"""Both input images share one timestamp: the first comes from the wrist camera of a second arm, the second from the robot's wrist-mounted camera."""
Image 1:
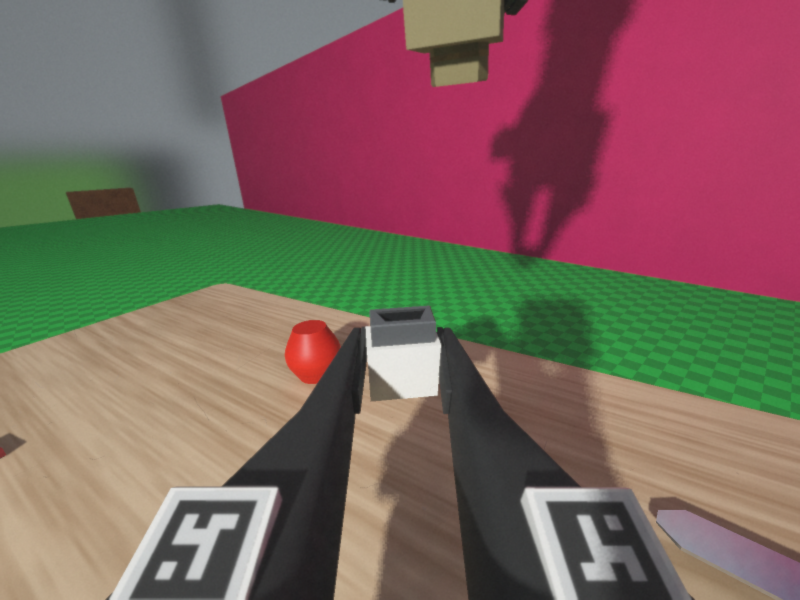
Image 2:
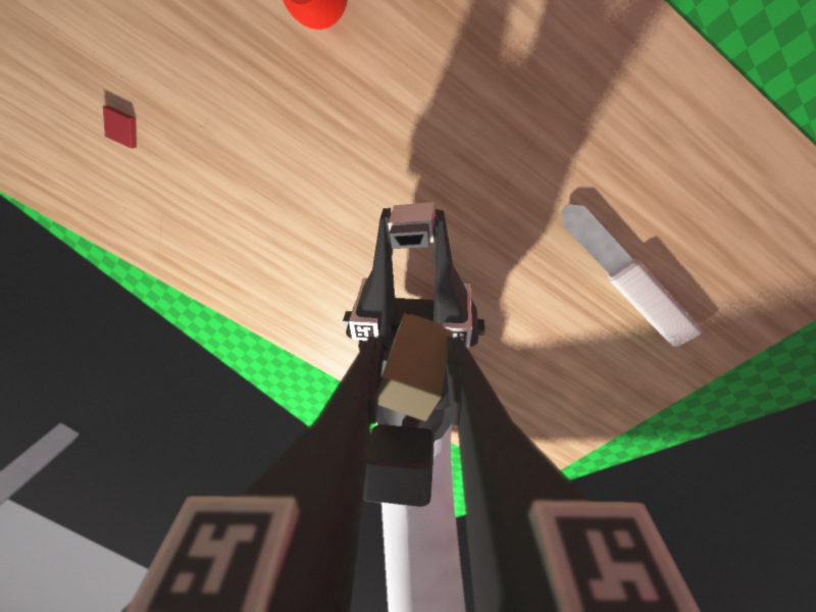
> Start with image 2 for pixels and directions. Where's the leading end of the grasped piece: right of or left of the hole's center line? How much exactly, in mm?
12 mm right
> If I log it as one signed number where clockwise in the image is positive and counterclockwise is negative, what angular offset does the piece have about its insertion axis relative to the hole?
23.6°
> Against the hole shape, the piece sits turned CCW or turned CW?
CW
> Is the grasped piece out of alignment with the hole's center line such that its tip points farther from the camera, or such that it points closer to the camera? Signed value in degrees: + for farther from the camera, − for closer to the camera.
-0.8
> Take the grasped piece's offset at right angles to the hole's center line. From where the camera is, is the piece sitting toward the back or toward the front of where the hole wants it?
front
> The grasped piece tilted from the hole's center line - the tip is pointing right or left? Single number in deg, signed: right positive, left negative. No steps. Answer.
5.5
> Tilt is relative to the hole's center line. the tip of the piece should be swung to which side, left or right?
left
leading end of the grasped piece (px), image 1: (457, 84)
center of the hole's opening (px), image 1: (401, 315)
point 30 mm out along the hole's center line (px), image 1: (401, 218)
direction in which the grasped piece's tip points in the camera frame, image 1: [0.10, 0.85, 0.52]
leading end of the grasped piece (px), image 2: (425, 322)
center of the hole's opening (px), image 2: (409, 240)
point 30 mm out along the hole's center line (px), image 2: (402, 275)
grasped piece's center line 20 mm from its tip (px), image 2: (414, 363)
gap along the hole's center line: 59 mm
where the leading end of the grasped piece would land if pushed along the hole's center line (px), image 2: (433, 241)
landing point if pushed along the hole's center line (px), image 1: (442, 314)
